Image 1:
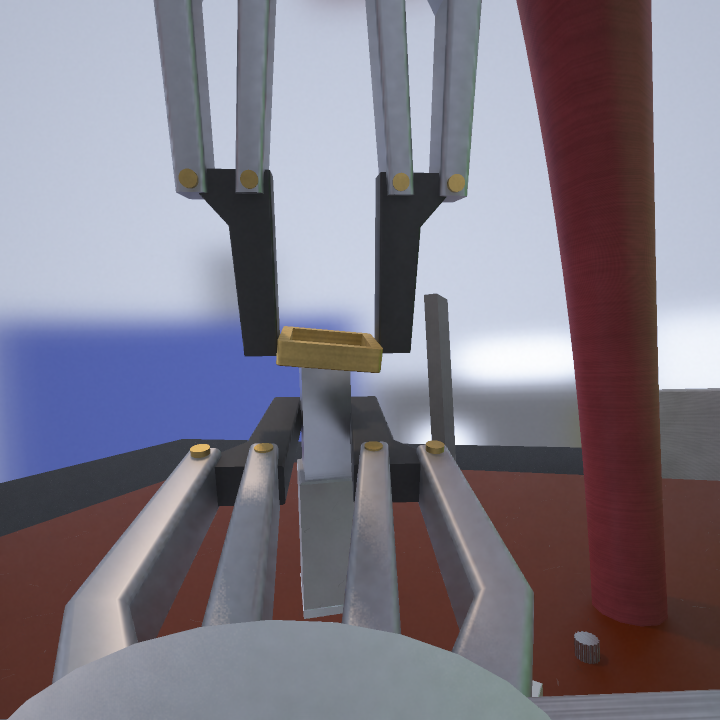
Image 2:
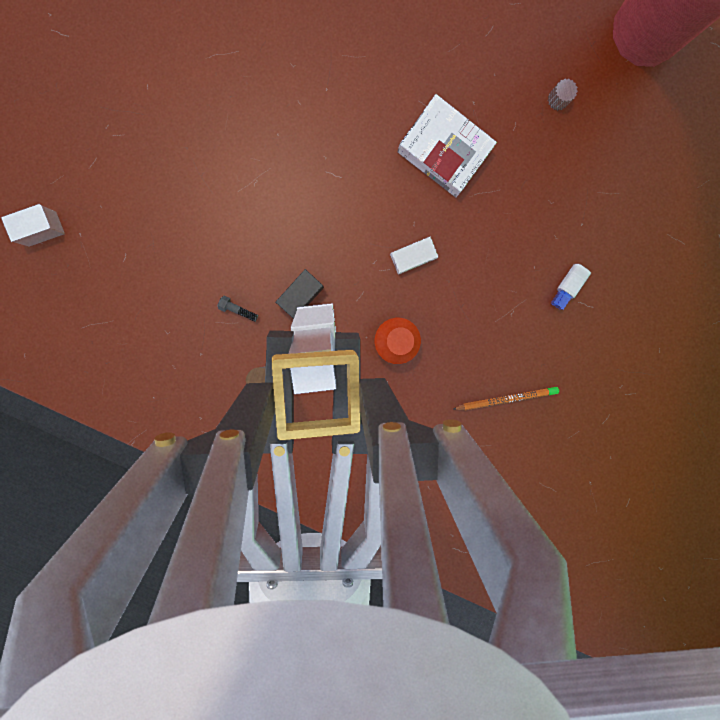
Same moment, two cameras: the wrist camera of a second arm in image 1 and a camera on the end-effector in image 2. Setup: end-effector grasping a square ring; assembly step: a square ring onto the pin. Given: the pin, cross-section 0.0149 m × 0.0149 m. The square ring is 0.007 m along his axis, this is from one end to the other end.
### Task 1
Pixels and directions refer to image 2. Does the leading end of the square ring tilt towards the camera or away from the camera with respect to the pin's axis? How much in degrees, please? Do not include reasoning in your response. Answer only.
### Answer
Away, 1°
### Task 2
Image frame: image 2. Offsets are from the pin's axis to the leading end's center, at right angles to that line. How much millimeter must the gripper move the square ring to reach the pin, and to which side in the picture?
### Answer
1.8 mm to the left
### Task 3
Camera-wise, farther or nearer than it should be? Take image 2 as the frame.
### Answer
Farther
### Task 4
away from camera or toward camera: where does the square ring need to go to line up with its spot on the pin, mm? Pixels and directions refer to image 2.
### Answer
toward camera, 6.3 mm
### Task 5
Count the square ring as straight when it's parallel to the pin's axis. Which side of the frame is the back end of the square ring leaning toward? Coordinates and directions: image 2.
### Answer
Right
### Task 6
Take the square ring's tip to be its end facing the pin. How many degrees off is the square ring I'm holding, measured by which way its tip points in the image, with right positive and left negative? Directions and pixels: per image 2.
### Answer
-6°
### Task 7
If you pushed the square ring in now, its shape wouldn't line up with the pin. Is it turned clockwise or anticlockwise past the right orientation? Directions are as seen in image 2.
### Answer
It's turned clockwise past it.
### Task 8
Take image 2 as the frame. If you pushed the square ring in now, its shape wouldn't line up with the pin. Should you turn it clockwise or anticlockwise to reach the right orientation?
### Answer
Turn it anticlockwise.
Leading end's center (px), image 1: (327, 358)
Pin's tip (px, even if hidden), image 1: (323, 361)
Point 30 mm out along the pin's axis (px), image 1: (321, 265)
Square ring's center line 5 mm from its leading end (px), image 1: (328, 342)
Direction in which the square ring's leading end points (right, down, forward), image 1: [-0.10, 0.97, 0.21]
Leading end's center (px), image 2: (316, 391)
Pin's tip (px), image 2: (312, 371)
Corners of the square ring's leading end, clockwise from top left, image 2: (271, 354), (355, 349), (356, 424), (277, 432)
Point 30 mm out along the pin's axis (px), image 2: (309, 403)
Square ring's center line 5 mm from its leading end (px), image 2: (317, 396)
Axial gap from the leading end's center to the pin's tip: 0.23 cm
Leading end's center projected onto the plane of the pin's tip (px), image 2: (316, 388)
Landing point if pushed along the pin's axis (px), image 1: (327, 366)
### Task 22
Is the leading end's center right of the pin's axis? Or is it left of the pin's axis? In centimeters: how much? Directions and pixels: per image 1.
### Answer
Right, 0.12 cm
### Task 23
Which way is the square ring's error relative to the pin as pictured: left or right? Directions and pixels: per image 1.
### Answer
Right
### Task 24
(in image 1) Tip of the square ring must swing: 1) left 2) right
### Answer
2
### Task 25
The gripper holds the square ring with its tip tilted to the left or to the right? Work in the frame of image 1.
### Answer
The tip is tilted to the left.
